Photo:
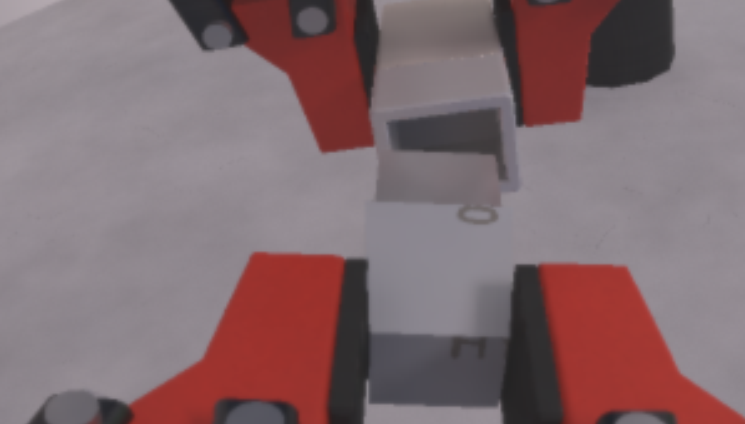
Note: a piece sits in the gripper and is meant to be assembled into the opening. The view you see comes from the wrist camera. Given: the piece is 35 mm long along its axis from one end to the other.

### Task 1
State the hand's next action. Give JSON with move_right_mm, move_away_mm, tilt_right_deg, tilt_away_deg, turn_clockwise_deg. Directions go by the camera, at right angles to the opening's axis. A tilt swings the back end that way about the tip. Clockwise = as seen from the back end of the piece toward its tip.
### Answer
{"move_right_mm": 2.0, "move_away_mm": -0.3, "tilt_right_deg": 1, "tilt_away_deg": -3, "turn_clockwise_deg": -11}
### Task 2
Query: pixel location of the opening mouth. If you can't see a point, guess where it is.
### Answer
[447, 152]
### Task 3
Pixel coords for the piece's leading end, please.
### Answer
[435, 185]
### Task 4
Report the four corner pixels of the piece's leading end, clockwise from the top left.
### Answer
[382, 149], [492, 154], [485, 219], [381, 215]
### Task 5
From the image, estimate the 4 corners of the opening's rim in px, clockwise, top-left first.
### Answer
[386, 123], [499, 108], [506, 181], [399, 194]
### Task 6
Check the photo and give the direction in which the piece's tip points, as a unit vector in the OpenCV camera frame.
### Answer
[0.03, -0.61, 0.79]
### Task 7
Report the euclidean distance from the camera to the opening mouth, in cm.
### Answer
12.5 cm
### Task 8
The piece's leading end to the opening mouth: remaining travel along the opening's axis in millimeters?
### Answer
8.7 mm
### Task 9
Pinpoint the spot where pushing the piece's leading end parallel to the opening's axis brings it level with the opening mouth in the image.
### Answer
[434, 155]
